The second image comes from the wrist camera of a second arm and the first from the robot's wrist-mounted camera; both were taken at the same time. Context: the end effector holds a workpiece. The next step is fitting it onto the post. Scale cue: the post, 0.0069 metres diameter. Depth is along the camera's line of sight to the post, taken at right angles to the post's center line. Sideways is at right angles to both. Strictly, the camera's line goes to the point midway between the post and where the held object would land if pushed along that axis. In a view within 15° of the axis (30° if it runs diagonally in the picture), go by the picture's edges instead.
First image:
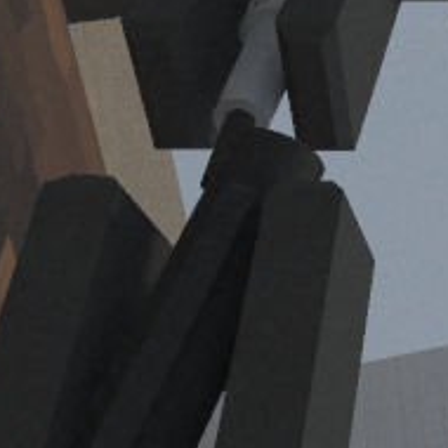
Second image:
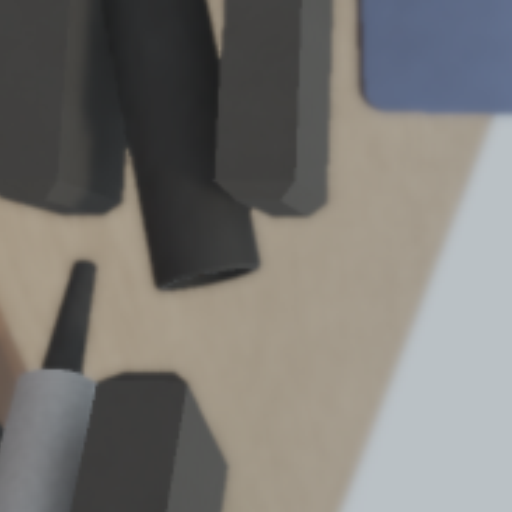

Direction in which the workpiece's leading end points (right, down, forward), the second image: [0.24, 0.95, -0.20]
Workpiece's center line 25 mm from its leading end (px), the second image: (158, 16)
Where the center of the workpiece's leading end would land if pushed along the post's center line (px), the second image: (205, 301)
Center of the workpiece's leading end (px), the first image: (280, 150)
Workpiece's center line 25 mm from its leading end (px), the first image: (155, 403)
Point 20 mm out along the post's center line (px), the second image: (127, 72)

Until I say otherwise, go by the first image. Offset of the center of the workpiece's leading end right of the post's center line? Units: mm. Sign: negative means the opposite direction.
5

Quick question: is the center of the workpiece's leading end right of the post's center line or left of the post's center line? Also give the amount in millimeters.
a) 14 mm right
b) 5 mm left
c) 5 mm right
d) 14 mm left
c
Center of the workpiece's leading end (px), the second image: (209, 279)

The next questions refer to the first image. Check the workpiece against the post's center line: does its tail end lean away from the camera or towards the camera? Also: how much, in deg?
Away, 26 degrees

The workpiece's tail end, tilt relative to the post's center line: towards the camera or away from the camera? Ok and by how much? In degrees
Away, 26 degrees
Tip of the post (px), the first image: (210, 185)
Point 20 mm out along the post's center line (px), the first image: (138, 340)

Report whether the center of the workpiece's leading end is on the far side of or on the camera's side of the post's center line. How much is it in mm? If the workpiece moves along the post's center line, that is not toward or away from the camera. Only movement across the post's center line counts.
Camera's side, 10 mm

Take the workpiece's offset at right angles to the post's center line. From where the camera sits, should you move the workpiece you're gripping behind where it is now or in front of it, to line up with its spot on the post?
Behind
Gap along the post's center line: 2 mm
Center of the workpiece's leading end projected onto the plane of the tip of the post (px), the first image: (286, 136)
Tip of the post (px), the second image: (85, 264)

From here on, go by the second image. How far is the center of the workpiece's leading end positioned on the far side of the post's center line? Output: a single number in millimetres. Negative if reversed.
4

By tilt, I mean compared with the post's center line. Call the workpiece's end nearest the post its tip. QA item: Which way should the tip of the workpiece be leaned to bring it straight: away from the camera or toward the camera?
The tip should be leaned 17° toward the camera.

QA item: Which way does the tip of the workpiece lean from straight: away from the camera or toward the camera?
The tip leans 17° away from the camera.

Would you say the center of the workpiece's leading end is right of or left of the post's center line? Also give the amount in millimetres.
Right, 10 mm

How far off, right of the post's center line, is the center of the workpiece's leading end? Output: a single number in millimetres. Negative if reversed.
10
